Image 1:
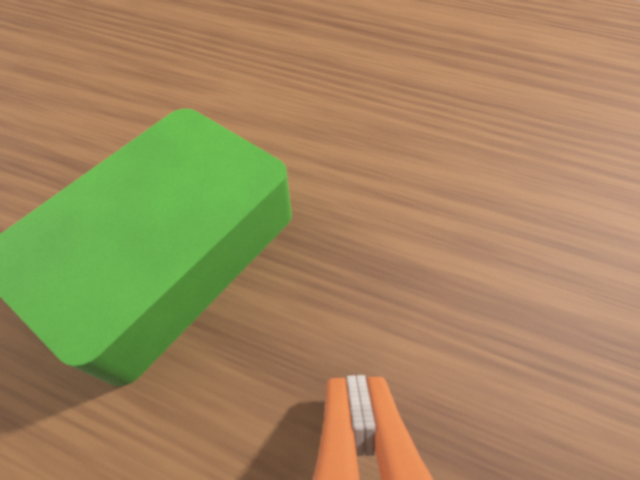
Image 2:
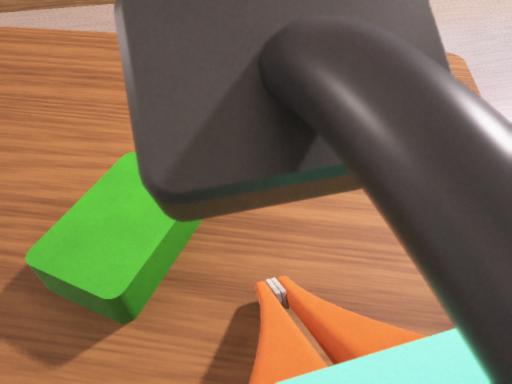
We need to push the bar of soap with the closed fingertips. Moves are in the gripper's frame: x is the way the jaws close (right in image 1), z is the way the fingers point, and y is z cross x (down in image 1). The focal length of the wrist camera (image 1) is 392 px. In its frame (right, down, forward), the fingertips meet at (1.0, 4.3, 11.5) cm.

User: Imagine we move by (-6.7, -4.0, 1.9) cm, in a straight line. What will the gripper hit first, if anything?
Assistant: The bar of soap

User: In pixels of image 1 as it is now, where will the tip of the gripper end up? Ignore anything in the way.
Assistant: (132, 244)

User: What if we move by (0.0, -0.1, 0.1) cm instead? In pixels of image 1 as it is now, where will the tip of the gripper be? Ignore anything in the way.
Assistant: (356, 382)

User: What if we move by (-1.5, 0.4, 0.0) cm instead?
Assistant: (305, 399)

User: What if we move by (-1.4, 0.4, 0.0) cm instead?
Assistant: (306, 400)
